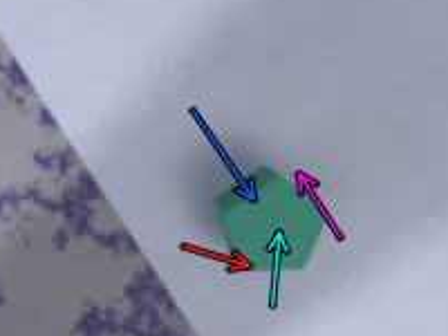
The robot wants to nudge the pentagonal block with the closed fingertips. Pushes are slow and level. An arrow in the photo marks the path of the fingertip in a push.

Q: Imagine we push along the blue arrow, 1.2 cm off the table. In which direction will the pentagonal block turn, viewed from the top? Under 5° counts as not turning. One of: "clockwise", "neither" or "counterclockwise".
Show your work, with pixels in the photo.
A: The push goes from (192, 110) to (253, 199).
In the photo, it goes mostly down.
The center of mass is at (267, 221).
The push's line passes through the center of mass.
Pushing down, through the center of mass, slides it with almost no turn.
Answer: neither
